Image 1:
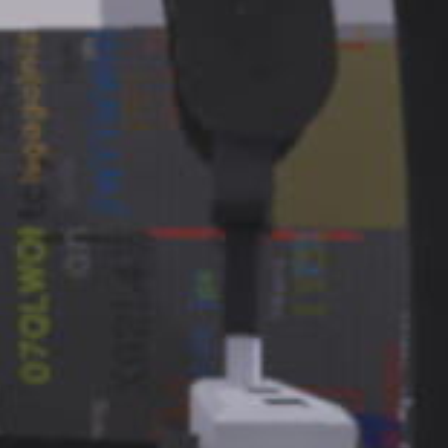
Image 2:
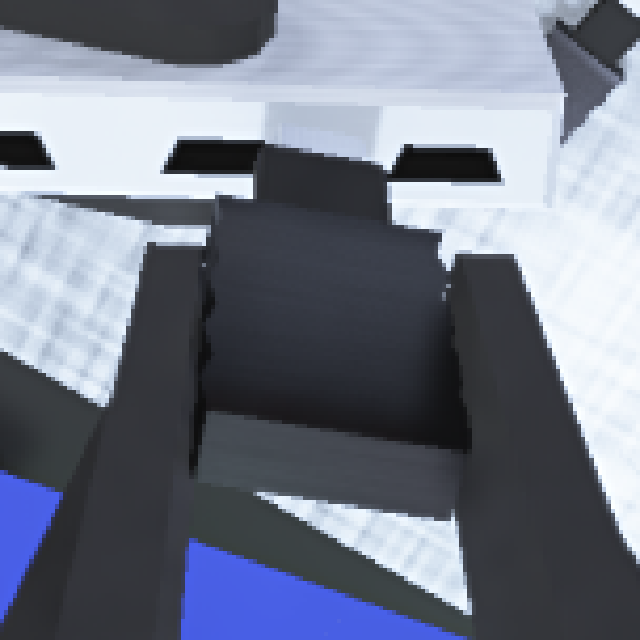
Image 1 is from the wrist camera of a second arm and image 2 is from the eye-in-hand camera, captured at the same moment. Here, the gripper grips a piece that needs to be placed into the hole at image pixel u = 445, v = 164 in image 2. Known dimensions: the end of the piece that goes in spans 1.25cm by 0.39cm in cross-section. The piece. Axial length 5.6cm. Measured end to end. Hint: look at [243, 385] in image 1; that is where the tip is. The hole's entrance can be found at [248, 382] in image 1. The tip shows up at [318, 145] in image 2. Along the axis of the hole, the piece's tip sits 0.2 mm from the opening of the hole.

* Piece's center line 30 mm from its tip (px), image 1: [245, 171]
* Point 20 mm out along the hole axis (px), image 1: [249, 251]
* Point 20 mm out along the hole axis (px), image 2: [463, 257]
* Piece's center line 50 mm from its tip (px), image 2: [328, 418]
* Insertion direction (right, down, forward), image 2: [0.01, -0.40, 0.92]
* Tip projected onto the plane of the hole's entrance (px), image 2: [318, 145]
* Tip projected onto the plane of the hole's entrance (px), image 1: [243, 386]

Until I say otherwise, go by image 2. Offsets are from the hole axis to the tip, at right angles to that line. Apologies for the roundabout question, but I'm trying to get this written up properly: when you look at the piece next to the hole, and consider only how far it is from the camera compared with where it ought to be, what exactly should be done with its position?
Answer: Move it farther from the camera

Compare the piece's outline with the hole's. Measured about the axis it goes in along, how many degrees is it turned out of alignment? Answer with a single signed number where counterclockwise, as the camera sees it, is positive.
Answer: -9 degrees

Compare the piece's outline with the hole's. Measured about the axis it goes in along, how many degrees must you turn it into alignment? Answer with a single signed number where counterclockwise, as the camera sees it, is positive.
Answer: +9 degrees
